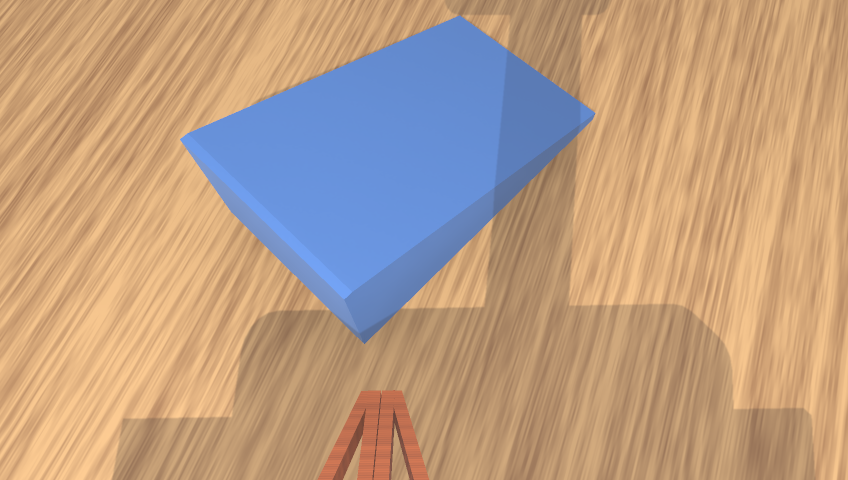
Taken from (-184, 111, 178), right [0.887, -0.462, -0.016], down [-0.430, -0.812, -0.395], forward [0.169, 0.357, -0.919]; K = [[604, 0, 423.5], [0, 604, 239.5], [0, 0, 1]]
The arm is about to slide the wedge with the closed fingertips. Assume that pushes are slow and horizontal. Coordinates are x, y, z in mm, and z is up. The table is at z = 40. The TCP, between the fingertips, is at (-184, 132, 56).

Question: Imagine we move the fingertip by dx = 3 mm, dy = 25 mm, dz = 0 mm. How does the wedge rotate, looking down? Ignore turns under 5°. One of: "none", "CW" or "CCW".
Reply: CW

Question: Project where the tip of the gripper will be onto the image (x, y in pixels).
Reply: (344, 285)
